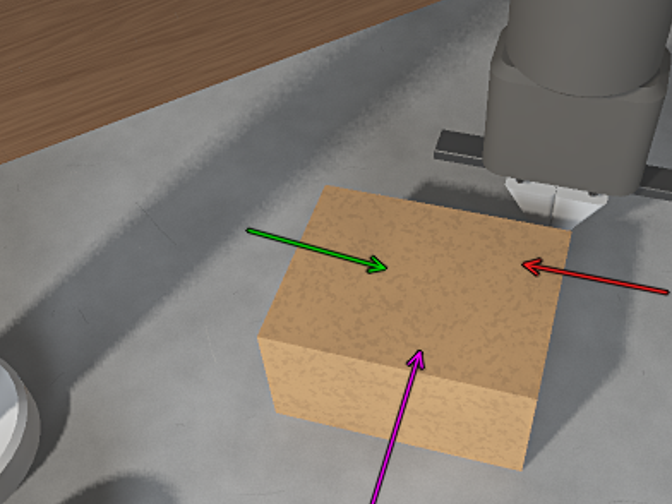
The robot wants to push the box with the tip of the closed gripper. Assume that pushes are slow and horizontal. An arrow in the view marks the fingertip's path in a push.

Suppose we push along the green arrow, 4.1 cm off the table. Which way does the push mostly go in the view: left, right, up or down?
right

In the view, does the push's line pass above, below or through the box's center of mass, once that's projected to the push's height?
Above it

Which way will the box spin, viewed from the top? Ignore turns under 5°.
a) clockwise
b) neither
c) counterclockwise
a
